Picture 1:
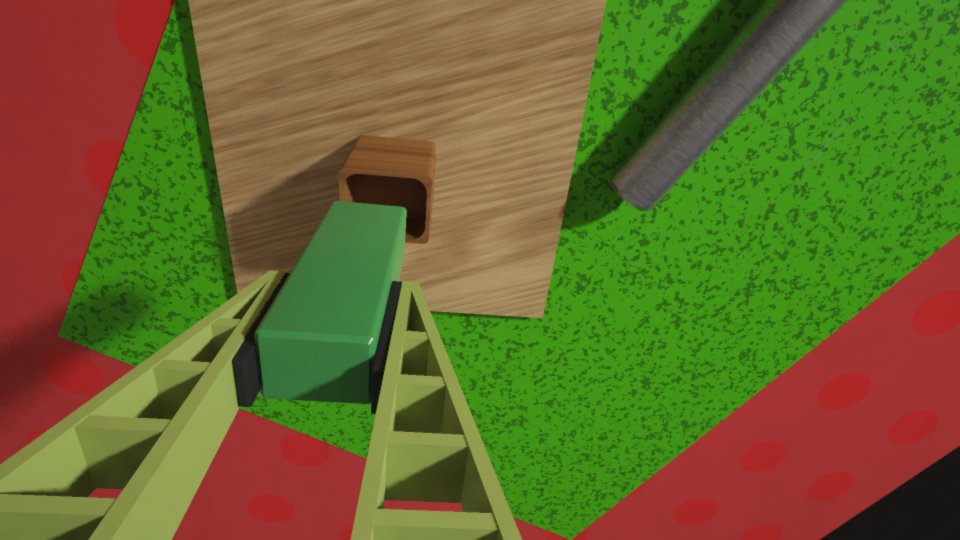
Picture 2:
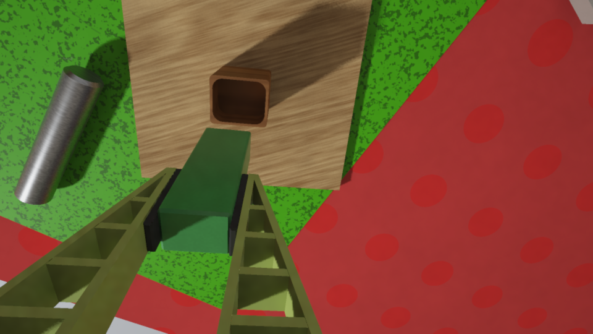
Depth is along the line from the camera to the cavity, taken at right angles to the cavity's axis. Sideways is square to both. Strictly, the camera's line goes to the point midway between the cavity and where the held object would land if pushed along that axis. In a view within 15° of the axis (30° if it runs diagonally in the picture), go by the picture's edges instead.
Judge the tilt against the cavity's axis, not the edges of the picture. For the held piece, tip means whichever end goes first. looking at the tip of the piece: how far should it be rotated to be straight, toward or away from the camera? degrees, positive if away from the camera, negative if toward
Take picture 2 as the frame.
+3°

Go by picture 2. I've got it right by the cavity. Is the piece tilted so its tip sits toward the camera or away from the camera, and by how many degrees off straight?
Tip toward the camera, 3°

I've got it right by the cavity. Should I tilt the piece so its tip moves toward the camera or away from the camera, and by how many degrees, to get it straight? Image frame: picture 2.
Tip away from the camera, 3°

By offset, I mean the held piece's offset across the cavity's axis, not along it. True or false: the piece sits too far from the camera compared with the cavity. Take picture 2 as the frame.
True

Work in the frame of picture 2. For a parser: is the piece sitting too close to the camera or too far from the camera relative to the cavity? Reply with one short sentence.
It is too far from the camera.

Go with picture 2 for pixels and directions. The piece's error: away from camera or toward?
Away from the camera.
